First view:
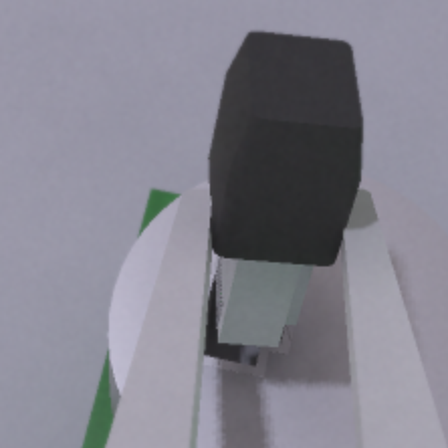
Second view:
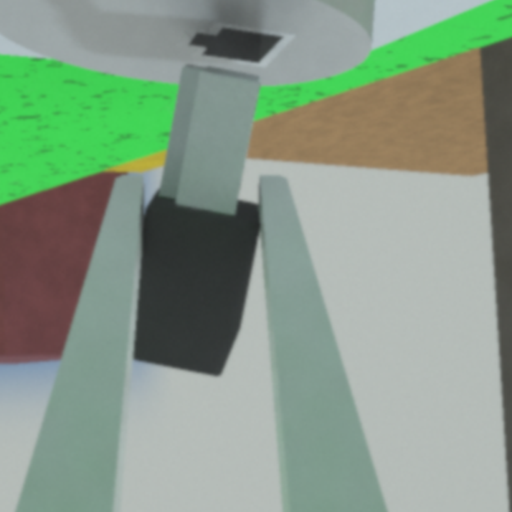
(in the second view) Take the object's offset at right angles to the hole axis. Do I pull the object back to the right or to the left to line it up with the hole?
right
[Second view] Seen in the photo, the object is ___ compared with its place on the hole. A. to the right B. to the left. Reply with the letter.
B
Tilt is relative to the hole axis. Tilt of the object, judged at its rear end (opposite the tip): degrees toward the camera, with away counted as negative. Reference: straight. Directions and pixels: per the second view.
-19°
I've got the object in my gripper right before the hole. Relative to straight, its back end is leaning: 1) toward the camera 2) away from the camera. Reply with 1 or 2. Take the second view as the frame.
2
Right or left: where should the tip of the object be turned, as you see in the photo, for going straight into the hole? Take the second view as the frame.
left
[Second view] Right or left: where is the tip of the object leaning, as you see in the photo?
right
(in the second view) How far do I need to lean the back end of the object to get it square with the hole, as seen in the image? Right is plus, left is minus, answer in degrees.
5°
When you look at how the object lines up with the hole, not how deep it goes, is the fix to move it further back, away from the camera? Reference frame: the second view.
Yes
